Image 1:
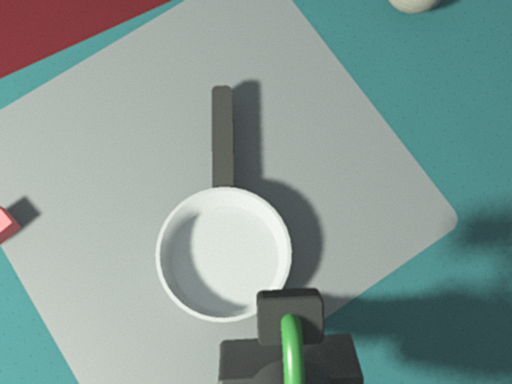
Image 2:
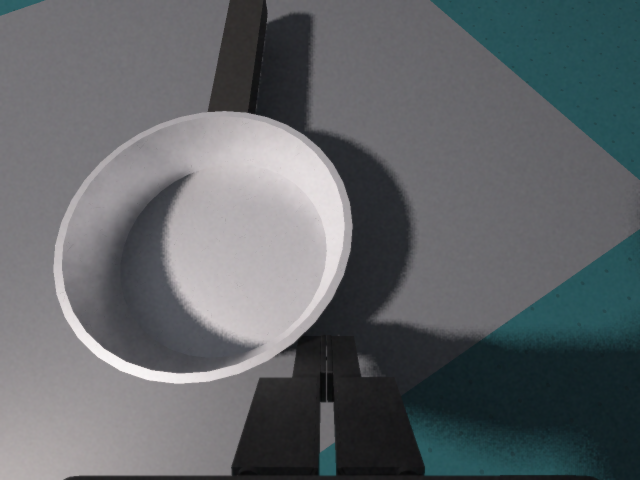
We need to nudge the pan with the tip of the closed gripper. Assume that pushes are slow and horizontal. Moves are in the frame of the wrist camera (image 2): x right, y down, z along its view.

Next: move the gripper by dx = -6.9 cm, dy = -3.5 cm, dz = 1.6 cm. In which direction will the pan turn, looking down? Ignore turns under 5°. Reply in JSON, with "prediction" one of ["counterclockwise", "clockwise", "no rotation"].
{"prediction": "clockwise"}

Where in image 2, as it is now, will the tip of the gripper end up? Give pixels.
[182, 265]

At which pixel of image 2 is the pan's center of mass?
[222, 226]
